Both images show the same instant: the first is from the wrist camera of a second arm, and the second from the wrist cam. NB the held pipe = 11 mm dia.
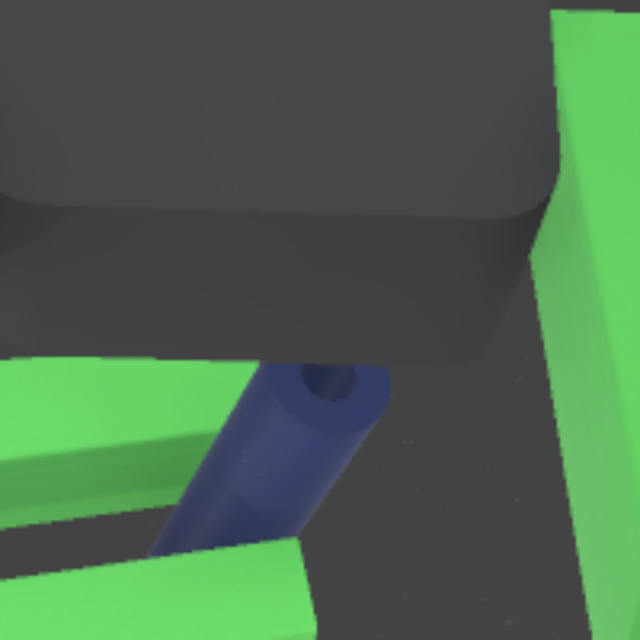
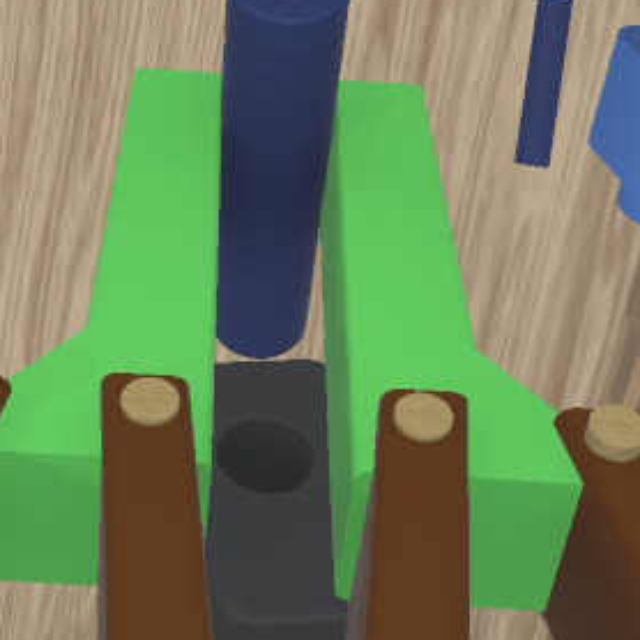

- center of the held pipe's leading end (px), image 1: (328, 374)
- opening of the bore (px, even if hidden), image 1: (289, 255)
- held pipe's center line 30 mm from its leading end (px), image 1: (230, 529)
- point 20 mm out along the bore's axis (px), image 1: (272, 358)
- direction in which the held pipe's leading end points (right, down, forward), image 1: [0.27, -0.58, -0.77]
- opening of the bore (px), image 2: (265, 455)
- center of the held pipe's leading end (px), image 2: (258, 317)
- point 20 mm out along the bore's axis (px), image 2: (288, 331)
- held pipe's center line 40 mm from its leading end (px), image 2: (280, 83)
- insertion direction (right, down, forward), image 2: [-0.11, 0.79, 0.60]
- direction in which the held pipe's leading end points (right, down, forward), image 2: [-0.03, 0.62, 0.78]
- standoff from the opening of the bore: 17.9 mm
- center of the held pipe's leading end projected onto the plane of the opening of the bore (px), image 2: (239, 427)
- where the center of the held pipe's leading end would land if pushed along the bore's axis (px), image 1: (349, 284)
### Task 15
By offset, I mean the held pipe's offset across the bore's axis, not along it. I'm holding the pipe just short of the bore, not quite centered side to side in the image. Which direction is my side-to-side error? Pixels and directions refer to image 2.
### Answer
Leftward.
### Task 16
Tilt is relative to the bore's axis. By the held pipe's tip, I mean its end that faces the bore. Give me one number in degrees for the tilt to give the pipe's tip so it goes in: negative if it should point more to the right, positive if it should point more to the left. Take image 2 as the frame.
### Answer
+2°
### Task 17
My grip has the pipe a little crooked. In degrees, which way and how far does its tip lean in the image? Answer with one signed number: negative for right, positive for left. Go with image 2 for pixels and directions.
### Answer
-2°
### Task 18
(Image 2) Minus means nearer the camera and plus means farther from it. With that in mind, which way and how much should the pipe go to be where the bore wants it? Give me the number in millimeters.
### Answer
-3.7 mm
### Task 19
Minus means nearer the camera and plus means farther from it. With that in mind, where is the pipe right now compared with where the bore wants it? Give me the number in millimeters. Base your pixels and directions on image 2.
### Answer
+3.7 mm
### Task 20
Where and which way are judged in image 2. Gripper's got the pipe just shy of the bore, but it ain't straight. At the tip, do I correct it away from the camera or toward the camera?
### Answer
Toward
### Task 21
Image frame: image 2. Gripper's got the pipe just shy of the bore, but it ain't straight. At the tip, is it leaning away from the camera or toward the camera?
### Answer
Away
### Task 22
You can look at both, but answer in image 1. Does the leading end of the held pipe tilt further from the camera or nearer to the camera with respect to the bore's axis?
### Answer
further
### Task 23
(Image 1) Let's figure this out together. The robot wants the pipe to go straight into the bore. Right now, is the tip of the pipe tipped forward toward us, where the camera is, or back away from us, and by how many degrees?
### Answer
Back away from us, 9 degrees.
